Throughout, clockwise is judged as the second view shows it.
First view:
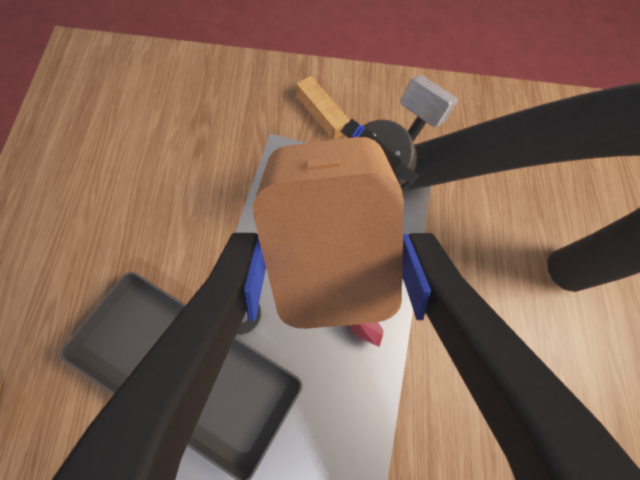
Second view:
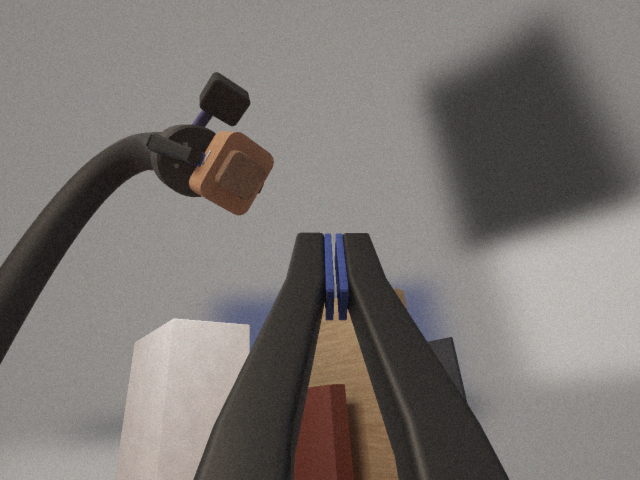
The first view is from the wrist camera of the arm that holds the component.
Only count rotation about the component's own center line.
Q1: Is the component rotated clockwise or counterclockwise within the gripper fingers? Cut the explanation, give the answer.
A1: clockwise
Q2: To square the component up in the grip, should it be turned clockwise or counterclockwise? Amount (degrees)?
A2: counterclockwise, 7°
